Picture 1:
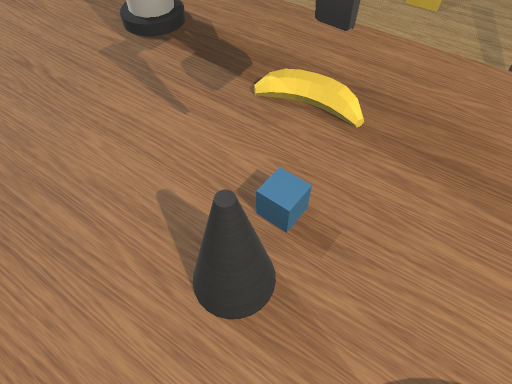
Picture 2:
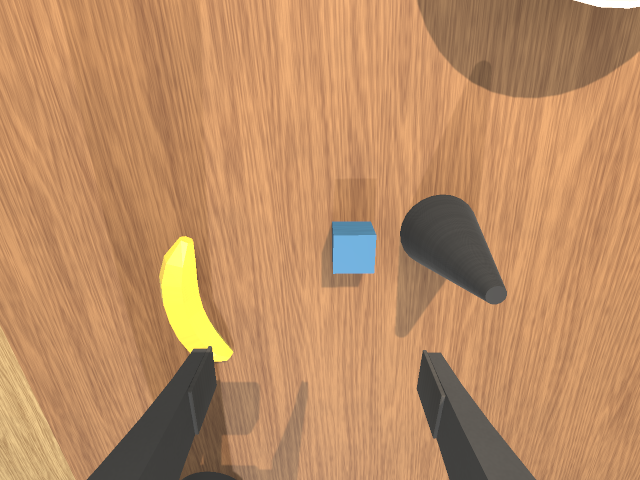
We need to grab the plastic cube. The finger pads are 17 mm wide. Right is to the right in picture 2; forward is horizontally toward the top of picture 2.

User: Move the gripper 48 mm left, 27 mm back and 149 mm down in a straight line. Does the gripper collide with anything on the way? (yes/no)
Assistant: no
